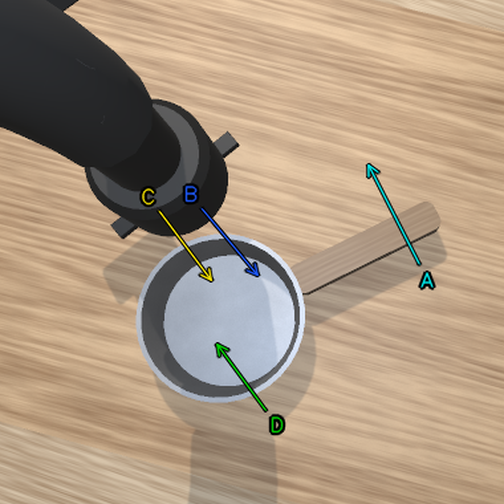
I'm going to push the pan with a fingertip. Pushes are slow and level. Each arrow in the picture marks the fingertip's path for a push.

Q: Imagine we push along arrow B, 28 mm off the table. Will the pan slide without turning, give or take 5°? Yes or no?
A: No
